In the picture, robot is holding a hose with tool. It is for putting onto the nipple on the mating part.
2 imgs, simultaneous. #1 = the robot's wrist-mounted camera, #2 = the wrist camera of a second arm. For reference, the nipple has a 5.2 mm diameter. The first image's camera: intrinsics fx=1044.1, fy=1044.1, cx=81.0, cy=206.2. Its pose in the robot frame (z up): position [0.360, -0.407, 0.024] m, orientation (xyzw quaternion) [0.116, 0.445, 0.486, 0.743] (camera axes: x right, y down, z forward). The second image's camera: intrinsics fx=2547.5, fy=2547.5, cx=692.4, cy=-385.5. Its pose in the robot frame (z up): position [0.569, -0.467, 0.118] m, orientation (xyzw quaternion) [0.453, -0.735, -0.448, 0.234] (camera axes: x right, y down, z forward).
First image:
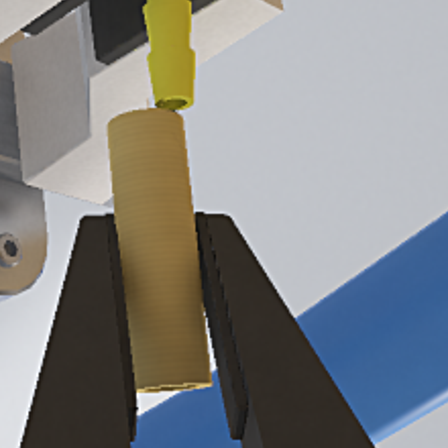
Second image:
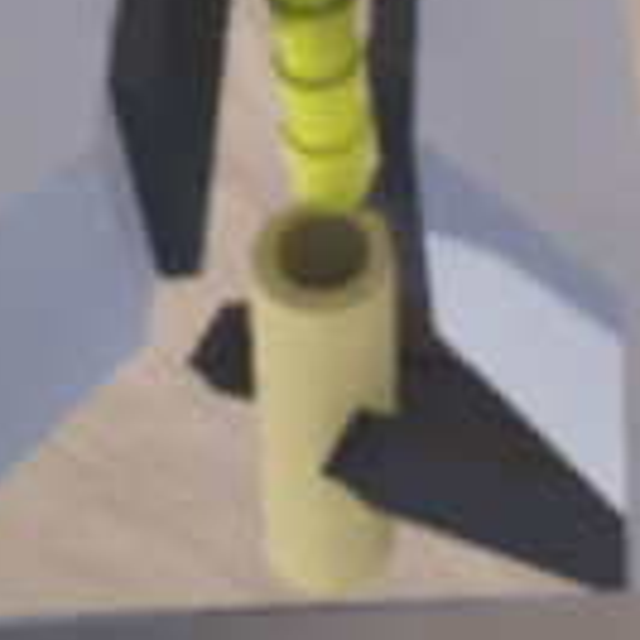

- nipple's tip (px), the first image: [174, 103]
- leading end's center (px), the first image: [144, 120]
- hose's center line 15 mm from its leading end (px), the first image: [158, 257]
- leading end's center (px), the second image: [322, 252]
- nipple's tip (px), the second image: [333, 184]
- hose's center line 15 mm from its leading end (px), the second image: [327, 409]
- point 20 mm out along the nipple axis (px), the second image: [356, 389]
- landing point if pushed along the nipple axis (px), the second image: [322, 248]
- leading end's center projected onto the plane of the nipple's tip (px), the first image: [144, 117]

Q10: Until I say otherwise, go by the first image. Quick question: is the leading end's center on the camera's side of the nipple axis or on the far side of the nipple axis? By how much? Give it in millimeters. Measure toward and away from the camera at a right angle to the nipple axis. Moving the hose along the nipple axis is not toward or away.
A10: 3.2 mm to the far side

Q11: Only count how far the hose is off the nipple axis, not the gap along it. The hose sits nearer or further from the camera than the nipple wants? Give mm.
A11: Further, 3.2 mm.

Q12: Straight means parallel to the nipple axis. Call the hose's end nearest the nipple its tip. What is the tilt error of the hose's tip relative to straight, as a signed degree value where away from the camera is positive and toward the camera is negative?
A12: -3°

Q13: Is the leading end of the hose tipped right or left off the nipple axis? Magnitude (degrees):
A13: 2 degrees left

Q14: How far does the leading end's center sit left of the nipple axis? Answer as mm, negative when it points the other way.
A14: 3.3

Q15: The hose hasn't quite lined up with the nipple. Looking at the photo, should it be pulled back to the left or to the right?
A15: It should be pulled back to the right.
